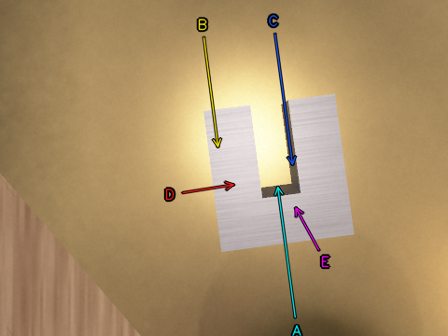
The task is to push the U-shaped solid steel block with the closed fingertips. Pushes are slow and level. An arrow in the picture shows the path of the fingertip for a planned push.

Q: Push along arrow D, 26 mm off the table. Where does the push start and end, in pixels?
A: From (182, 192) to (233, 184)

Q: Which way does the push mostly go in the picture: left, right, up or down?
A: right

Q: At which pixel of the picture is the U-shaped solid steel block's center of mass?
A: (276, 174)

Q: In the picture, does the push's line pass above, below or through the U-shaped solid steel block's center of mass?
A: Through it

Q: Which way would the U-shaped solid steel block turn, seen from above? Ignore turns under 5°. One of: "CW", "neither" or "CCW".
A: neither
